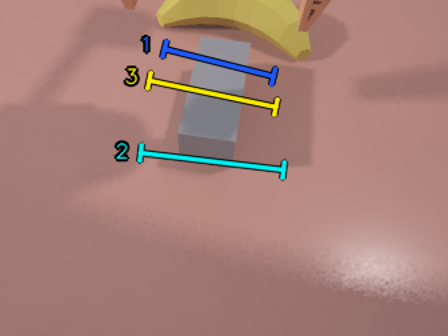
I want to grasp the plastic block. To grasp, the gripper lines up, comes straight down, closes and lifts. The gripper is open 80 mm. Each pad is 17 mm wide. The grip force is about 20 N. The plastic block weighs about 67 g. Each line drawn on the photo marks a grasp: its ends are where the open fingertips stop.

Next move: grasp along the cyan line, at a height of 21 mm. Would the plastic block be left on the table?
Yes
